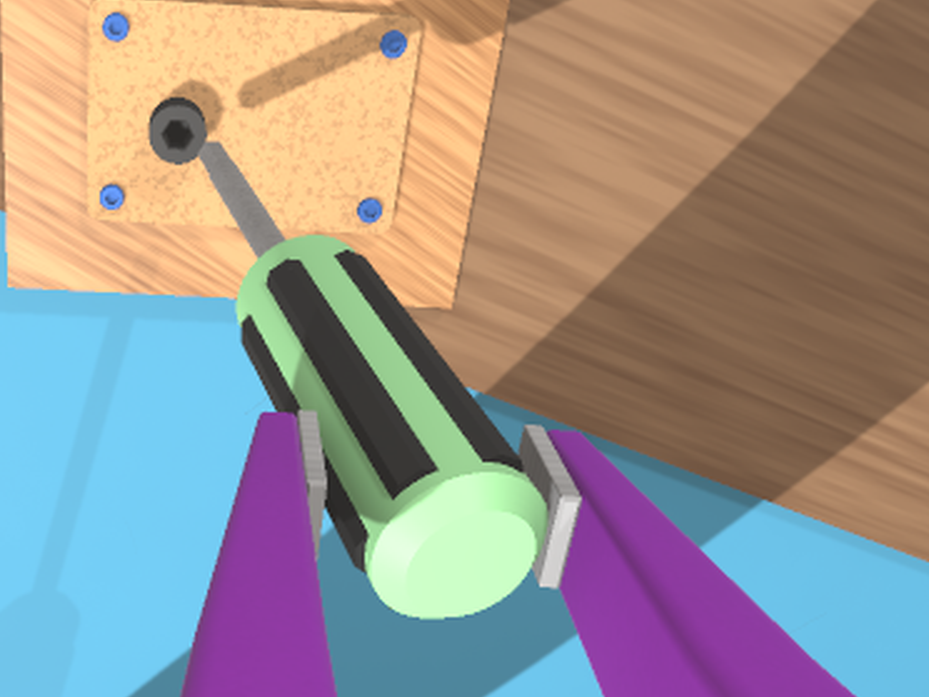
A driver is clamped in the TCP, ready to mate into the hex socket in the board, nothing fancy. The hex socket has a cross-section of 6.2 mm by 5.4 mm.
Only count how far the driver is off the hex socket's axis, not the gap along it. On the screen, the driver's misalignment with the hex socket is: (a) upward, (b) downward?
(b) downward

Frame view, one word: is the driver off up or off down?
down

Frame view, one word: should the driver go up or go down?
up

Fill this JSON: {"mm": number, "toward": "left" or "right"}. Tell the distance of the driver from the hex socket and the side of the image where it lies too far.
{"mm": 6.5, "toward": "right"}

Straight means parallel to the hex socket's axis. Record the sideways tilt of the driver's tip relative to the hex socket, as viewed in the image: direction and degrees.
Left, 11°

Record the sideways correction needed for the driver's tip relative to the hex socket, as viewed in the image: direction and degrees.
Right, 11°

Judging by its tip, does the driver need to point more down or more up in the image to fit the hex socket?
down
